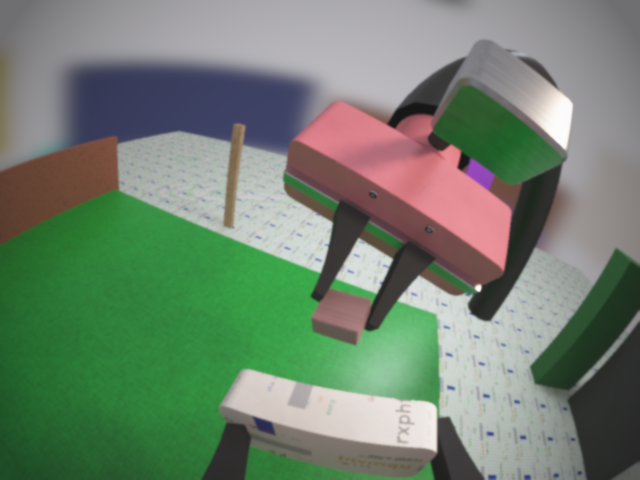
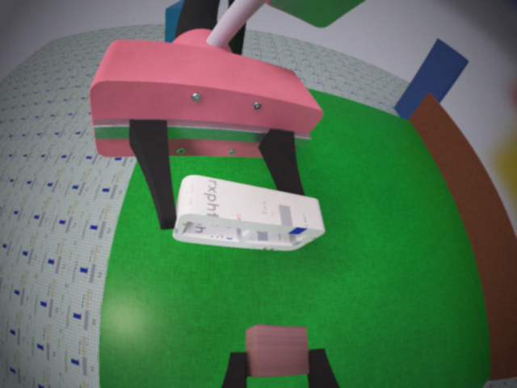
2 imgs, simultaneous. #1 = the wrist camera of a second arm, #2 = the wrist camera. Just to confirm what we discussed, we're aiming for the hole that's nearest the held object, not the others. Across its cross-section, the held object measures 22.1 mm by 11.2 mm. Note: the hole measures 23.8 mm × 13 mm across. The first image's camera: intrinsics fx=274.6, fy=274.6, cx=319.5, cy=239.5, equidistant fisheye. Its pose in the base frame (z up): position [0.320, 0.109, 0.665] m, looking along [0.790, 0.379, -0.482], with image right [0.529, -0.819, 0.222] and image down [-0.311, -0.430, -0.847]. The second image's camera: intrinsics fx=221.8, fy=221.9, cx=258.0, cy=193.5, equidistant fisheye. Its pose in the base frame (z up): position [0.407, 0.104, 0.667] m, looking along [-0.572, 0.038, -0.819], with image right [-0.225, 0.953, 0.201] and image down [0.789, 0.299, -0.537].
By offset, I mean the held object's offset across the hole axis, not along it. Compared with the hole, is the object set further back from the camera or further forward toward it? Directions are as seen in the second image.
Further forward

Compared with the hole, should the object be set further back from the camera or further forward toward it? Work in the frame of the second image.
Further back

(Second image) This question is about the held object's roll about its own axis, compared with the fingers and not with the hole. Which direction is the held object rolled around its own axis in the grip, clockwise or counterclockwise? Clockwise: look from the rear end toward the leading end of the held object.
Clockwise

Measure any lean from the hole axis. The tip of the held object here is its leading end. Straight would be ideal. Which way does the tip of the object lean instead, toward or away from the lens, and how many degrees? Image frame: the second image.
Away from the lens, 14.8°

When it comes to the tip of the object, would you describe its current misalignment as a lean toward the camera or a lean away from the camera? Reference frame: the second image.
Away

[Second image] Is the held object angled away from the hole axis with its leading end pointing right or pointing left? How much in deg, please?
2.7° right
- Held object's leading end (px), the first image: x=333, y=332
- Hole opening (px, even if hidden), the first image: x=297, y=404
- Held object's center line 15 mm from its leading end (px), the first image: x=345, y=308
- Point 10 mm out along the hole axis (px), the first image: x=306, y=383
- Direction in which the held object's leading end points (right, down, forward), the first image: [-0.41, 0.56, -0.72]
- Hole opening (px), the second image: x=275, y=239
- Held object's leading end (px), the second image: x=276, y=328
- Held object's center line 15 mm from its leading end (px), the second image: x=277, y=362
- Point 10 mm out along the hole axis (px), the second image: x=278, y=259
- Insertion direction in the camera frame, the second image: [-0.07, -0.85, 0.52]
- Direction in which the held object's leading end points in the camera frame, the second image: [0.00, -0.69, 0.72]
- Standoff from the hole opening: 40 mm
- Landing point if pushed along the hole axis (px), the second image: x=267, y=238
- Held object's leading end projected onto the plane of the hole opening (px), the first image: x=308, y=407
